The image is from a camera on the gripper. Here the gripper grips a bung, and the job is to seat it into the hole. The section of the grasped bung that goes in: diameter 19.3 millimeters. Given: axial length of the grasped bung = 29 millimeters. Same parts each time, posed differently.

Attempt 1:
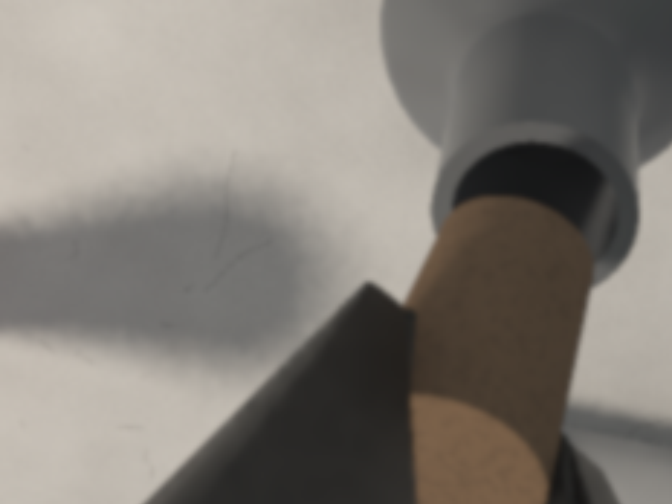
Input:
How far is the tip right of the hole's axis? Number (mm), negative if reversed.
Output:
-1.7

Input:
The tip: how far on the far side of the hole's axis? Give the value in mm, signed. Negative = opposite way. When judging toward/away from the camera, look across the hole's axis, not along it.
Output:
-1.1
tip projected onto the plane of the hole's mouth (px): (520, 205)
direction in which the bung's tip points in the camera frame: [0.26, -0.57, 0.78]
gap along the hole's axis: 11.1 mm

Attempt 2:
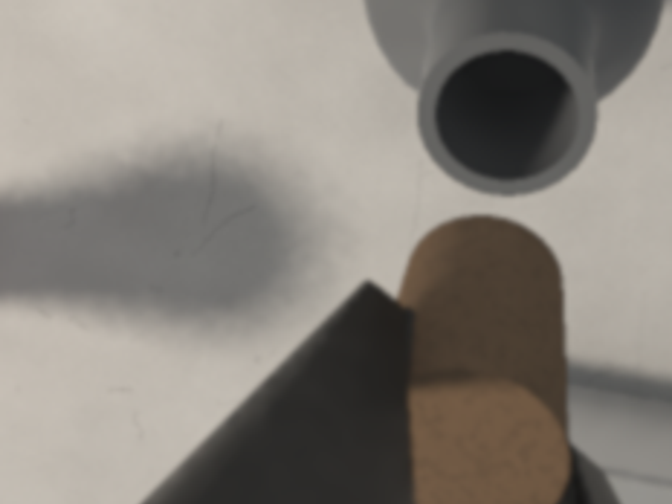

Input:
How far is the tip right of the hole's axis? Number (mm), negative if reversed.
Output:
-1.6

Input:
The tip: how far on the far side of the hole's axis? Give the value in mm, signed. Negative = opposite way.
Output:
1.8
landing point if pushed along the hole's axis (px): (494, 127)
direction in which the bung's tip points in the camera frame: [0.09, -0.41, 0.91]
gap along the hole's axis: 39.6 mm

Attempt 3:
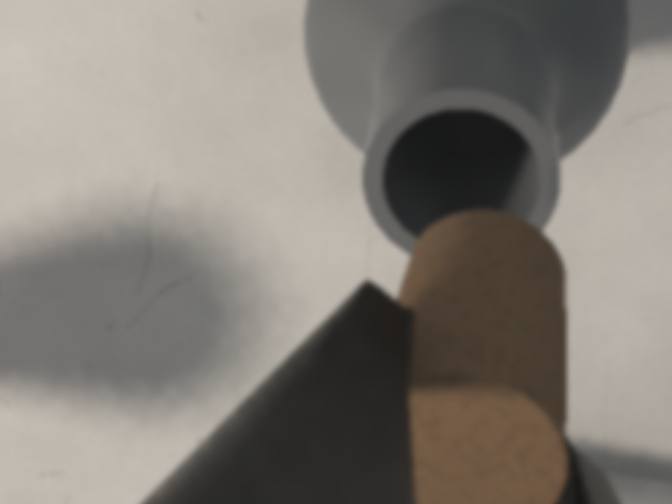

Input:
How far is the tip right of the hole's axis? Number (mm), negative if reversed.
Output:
3.2

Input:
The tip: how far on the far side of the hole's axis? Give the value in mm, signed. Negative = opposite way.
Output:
2.1
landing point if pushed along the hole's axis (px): (487, 197)
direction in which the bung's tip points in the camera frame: [0.11, -0.44, 0.89]
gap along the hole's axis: 19.8 mm

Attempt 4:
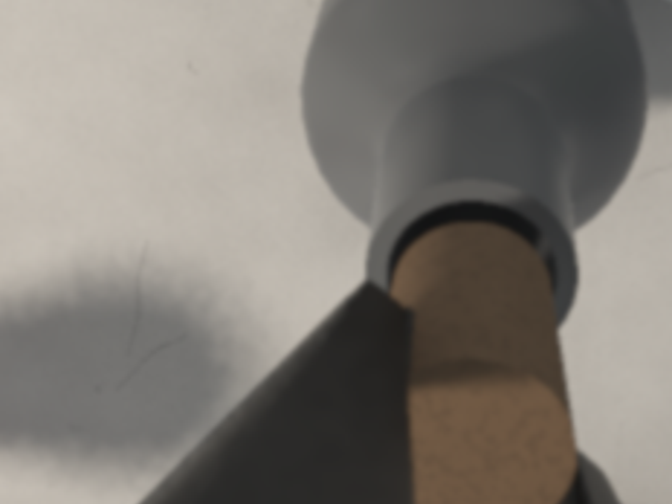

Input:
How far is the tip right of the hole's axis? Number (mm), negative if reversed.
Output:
0.0

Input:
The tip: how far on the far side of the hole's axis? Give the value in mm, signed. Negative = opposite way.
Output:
0.1
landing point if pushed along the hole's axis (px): (472, 277)
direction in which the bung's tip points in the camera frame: [0.01, -0.35, 0.94]
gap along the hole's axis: 3.5 mm

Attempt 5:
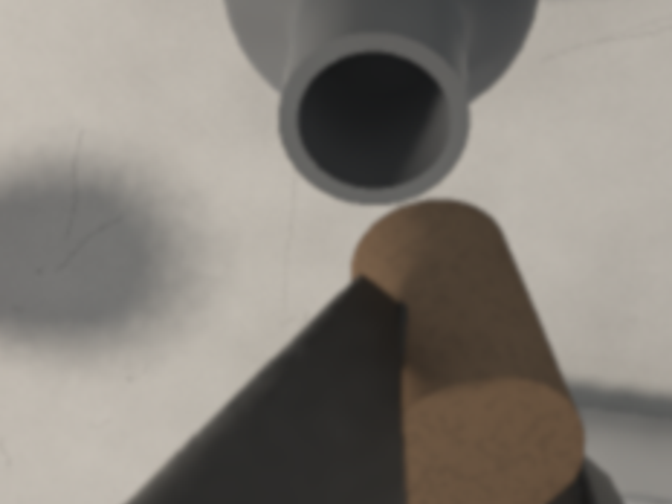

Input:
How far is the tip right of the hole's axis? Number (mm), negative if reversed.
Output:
6.9

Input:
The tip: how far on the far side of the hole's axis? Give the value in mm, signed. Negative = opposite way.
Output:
3.2
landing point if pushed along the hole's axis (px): (427, 144)
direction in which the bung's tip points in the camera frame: [-0.18, -0.50, 0.85]
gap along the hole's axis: 28.8 mm
